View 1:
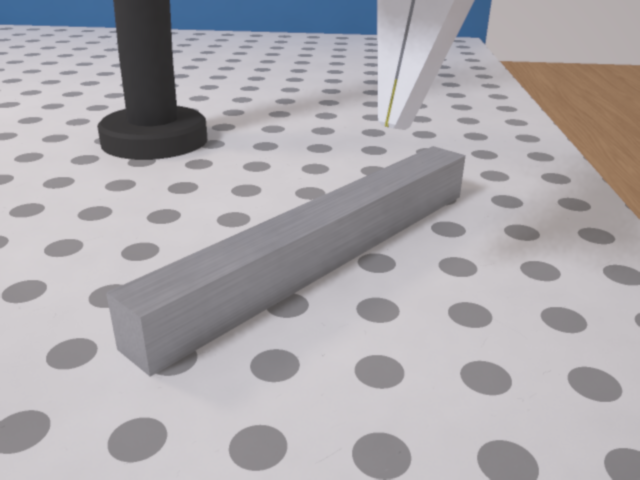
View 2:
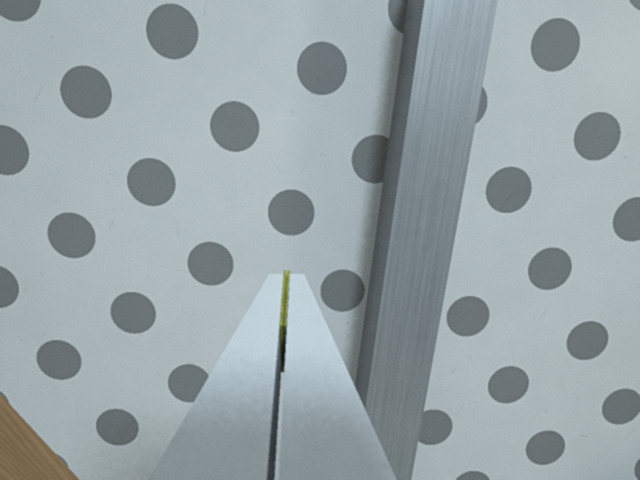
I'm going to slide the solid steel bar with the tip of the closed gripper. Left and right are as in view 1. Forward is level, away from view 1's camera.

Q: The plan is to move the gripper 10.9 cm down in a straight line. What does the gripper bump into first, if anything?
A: The table
